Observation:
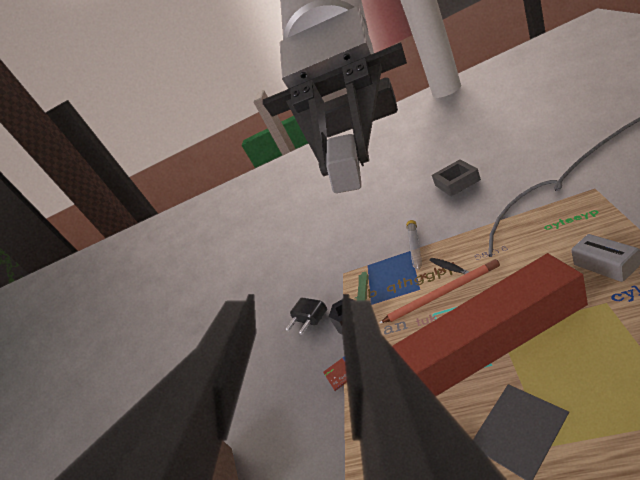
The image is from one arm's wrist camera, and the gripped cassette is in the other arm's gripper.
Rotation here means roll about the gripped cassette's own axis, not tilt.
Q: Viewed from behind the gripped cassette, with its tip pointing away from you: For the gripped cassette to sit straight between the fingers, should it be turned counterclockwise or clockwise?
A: Clockwise
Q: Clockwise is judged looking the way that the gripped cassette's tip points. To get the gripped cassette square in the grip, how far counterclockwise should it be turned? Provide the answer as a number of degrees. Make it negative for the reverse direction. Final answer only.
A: -10.0
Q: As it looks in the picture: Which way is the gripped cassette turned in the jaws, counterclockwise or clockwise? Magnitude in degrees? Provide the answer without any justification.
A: 10.0° clockwise
